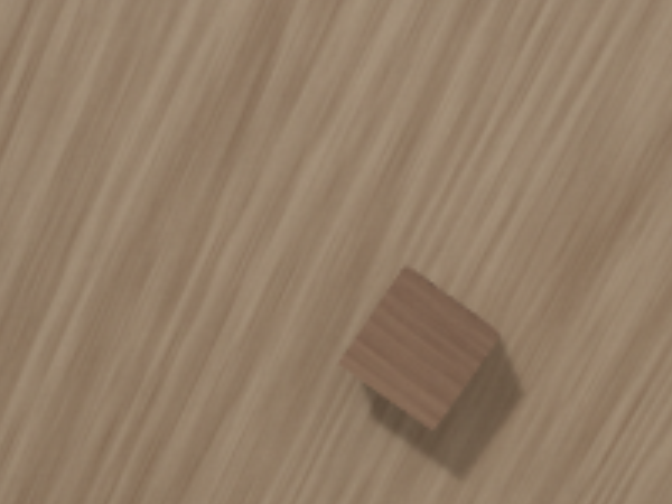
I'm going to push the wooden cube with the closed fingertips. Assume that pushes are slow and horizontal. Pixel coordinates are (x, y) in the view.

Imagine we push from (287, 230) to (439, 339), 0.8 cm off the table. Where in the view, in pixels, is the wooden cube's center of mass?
(422, 346)

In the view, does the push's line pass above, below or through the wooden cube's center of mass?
Above it

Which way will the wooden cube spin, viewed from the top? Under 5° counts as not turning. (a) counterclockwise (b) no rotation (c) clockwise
c
